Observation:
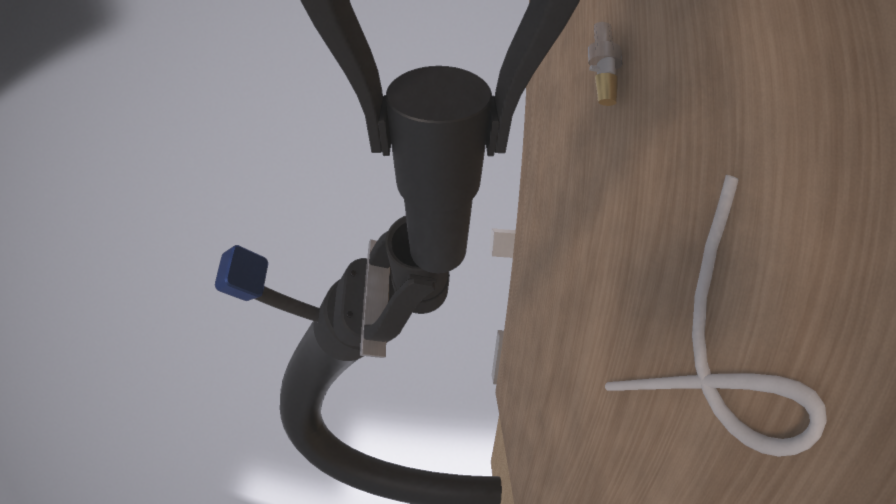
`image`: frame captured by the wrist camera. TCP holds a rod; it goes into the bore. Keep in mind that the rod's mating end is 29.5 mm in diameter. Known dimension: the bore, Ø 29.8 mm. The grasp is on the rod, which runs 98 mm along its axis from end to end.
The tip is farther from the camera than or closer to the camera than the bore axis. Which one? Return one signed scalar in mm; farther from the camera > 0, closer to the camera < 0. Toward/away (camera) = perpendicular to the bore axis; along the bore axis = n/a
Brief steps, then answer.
Tip at [438, 250], bore at [418, 240]
Gap along the axis ≈ 4.6 mm
Pushed straight in, it lands at [438, 254]
Its miss has a component of 14.0 px closer to the camera
Scale that way ≈ 1.63 px/mm
Offset = 14.0 / 1.63 = 8.6 mm
Answer: -8.6

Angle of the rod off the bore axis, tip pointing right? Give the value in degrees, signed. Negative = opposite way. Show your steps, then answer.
Tip at [438, 250]
50 mm back along its center line: [438, 187]
If it were straight, that would be at [440, 194]
The difference has a component of 1.9 px left
At about 2.43 px/mm, that's 1.9 / 2.43 = 0.8 mm
Its tail end leans asin(0.8 / 50) = 1° that way, so its tip points right
Answer: 1

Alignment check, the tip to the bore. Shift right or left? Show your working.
Tip at [438, 250], bore at [418, 240]
Gap along the axis ≈ 4.6 mm
Pushed straight in, it lands at [438, 254]
Its miss has a component of 19.8 px right
Scale that way ≈ 1.84 px/mm
Offset = 19.8 / 1.84 = 10.8 mm
Answer: left
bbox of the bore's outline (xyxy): [391, 217, 444, 265]
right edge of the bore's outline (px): [445, 240]
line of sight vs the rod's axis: 32°
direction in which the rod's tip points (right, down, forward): [-0.02, 0.52, 0.85]
